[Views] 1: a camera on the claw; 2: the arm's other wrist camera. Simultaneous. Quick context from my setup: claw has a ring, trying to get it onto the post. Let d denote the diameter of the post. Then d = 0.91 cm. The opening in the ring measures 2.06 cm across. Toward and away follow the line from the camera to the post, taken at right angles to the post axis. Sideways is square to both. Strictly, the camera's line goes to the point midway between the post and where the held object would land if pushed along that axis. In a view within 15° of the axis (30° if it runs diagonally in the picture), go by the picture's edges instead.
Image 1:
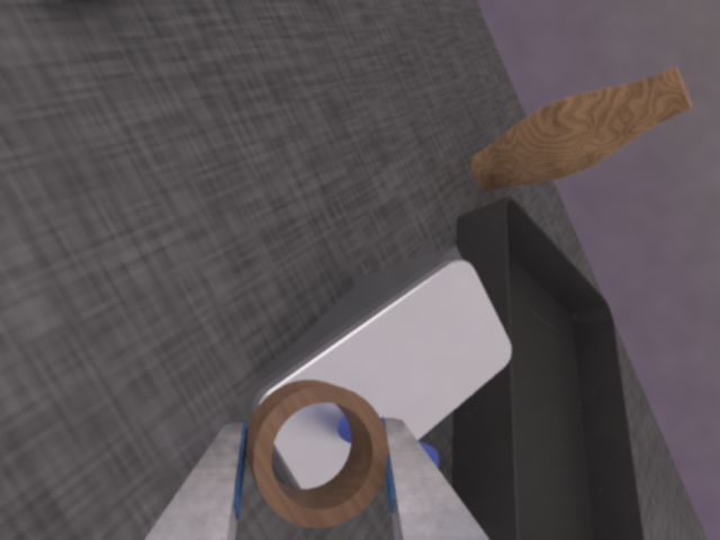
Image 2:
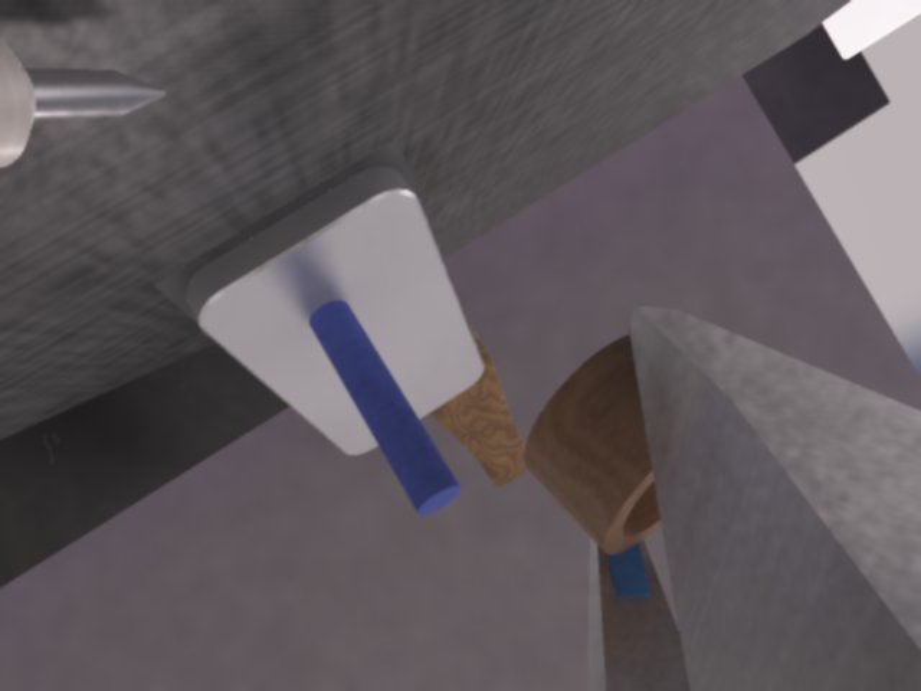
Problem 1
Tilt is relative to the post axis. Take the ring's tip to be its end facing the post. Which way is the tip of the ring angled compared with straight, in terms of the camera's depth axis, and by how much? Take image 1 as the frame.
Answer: Away from the camera, 10°
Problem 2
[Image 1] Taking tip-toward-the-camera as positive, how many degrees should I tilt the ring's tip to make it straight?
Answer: 10 degrees
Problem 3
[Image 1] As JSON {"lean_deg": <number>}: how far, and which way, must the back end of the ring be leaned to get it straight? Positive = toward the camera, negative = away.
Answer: {"lean_deg": -10}
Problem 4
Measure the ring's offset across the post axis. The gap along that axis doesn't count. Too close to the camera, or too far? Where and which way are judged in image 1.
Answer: Too close.
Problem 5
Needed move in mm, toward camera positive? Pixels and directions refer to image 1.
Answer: -37 mm
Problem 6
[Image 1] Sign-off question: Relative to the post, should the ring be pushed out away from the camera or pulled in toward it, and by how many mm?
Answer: Out away from the camera, 37 mm
